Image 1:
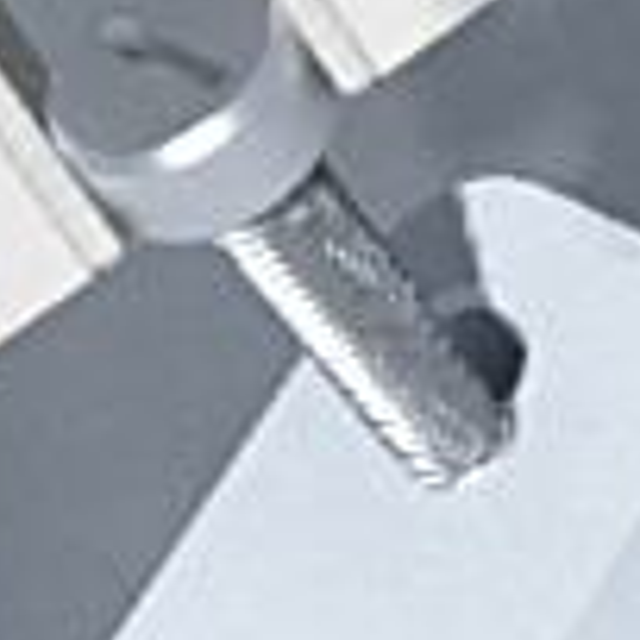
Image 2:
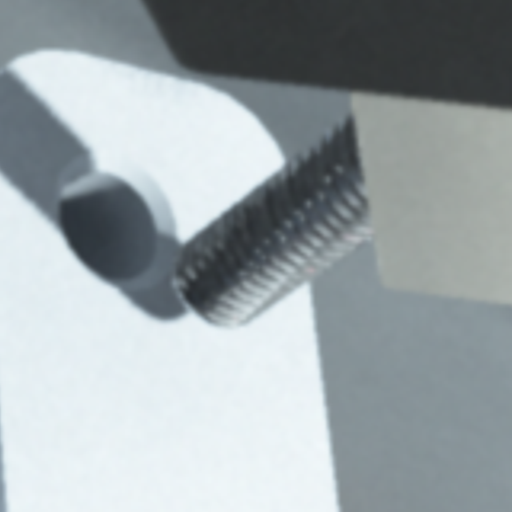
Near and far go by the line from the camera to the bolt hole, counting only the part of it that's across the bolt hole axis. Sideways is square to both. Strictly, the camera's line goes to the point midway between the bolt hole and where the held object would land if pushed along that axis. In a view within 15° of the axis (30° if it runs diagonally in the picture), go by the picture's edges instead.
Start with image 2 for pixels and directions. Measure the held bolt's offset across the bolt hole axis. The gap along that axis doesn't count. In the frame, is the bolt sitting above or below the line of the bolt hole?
Below

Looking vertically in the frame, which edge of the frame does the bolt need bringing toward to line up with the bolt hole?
The top edge

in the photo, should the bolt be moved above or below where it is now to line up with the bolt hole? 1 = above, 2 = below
1

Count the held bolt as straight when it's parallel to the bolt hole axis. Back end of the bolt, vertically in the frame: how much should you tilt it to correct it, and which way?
8°, down

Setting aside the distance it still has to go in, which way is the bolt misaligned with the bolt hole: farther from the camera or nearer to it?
Farther

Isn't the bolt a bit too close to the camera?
No

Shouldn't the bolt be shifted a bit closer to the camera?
Yes
